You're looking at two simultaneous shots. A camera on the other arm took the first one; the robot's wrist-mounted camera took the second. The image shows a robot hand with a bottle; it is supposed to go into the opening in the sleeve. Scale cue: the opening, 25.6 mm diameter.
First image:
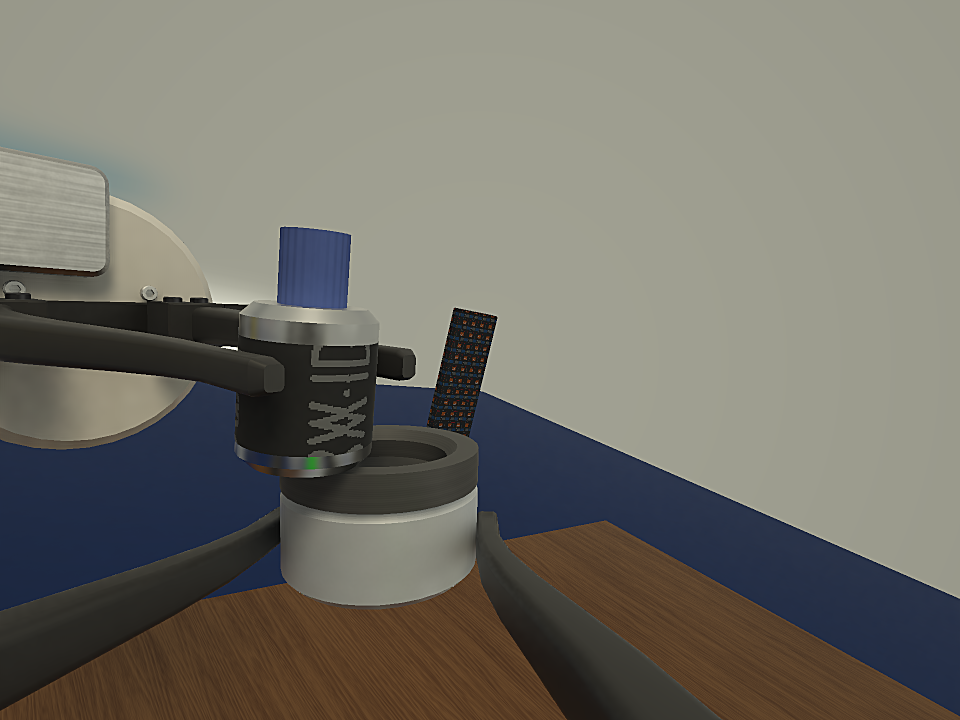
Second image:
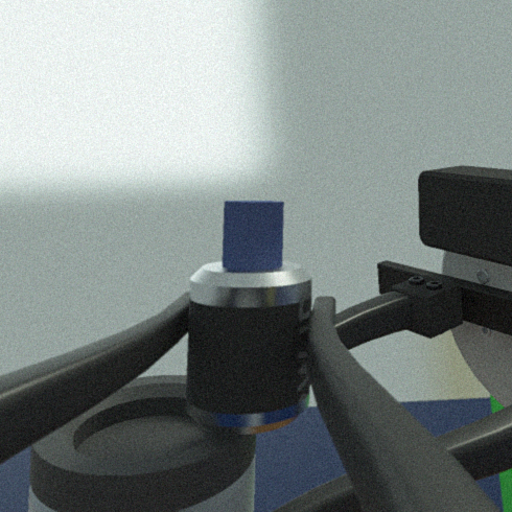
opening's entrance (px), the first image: (382, 445)
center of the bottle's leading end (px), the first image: (304, 459)
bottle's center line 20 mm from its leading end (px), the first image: (310, 343)
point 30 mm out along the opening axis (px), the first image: (383, 291)
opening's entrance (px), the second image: (150, 416)
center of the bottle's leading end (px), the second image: (248, 413)
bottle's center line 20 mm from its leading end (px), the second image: (251, 301)
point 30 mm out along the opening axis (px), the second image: (156, 250)
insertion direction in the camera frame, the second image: [-0.03, 1.00, -0.02]
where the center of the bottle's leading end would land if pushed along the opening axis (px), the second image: (248, 417)
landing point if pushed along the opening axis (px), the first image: (304, 463)
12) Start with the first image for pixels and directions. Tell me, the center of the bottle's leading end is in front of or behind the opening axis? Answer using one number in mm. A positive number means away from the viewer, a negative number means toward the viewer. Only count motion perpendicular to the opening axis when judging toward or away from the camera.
-11
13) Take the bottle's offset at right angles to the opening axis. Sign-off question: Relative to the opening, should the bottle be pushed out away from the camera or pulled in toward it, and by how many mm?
Out away from the camera, 11 mm
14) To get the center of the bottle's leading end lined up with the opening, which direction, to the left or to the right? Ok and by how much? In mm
right, 14 mm
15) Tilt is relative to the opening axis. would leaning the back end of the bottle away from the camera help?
yes
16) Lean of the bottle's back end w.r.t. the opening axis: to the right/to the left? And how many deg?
right, 3°
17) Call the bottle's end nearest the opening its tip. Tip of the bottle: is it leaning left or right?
Left.
